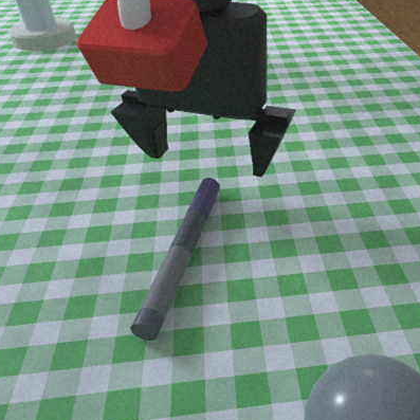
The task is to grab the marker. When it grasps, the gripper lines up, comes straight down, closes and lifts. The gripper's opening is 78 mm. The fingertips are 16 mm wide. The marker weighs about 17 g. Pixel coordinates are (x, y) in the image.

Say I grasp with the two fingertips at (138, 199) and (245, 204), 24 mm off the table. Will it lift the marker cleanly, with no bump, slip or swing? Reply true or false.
false
